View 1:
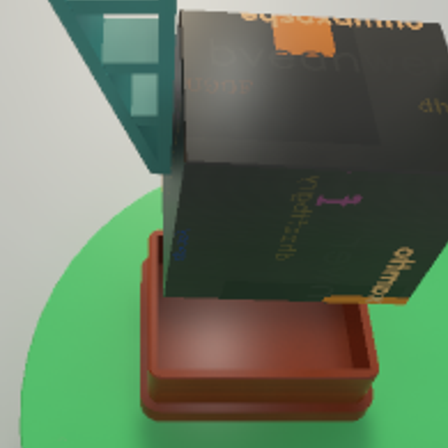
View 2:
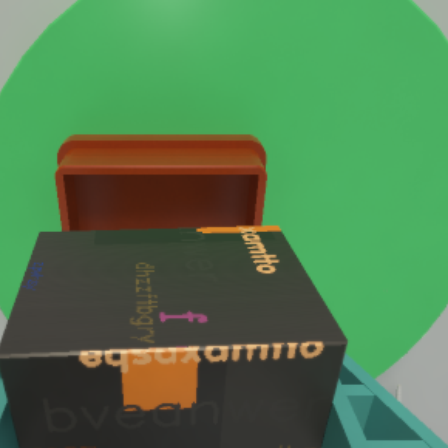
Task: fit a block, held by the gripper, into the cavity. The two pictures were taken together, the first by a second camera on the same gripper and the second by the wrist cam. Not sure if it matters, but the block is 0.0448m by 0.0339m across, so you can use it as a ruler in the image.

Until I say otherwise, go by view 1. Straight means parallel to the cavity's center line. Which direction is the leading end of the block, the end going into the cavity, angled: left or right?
left
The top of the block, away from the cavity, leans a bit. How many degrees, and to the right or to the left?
4° to the right
